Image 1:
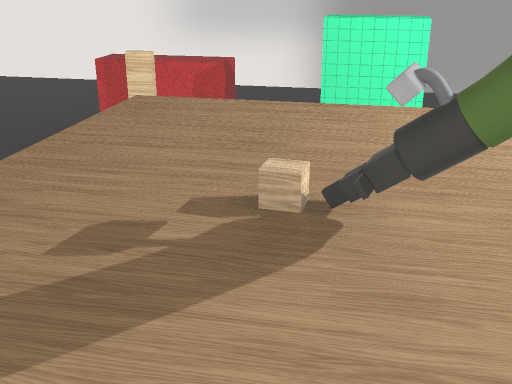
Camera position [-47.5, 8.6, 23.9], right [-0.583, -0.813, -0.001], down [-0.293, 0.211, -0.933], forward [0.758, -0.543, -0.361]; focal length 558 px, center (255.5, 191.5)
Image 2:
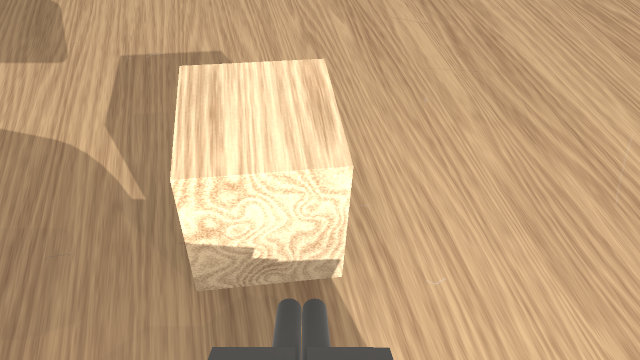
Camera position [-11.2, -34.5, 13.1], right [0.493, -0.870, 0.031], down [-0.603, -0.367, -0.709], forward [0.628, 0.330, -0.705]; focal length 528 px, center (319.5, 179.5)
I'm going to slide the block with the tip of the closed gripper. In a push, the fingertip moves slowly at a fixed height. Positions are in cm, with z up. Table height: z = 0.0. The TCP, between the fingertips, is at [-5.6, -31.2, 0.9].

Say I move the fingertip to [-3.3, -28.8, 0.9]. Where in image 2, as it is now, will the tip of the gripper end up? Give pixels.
[273, 242]

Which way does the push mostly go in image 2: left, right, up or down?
up

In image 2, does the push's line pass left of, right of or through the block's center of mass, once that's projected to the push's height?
Through it

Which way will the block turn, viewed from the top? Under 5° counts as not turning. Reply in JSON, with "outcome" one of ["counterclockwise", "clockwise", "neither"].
{"outcome": "neither"}

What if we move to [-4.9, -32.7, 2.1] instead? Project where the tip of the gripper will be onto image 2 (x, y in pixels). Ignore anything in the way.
[372, 323]
